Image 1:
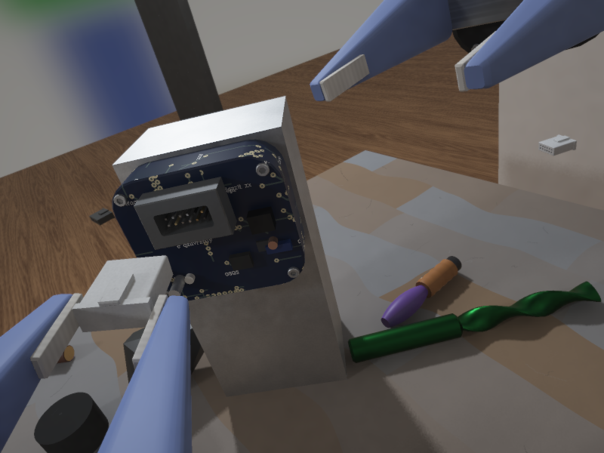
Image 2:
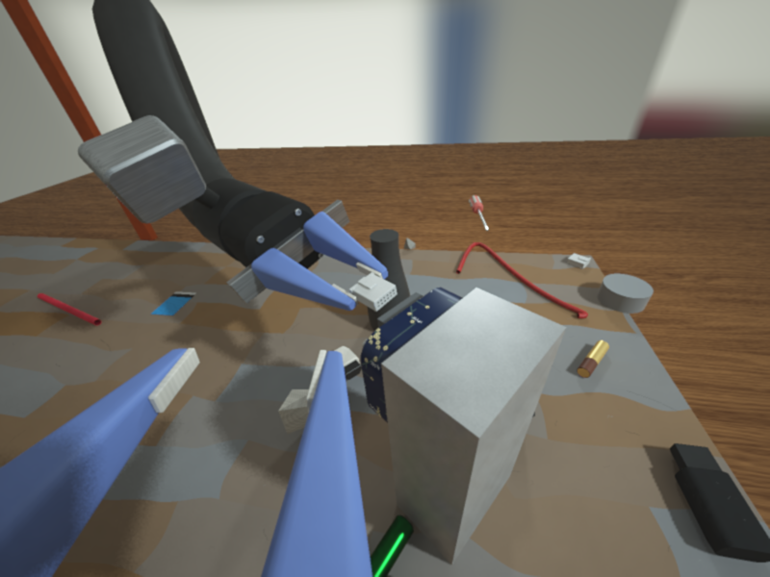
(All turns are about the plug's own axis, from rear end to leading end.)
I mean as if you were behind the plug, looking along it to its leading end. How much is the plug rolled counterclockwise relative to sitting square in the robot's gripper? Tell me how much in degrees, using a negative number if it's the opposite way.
7.5
